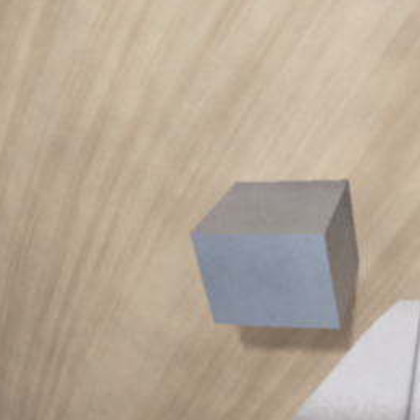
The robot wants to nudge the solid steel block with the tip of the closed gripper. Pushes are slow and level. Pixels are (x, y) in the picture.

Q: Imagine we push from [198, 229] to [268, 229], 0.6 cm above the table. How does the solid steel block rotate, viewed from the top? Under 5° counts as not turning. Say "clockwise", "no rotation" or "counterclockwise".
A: no rotation
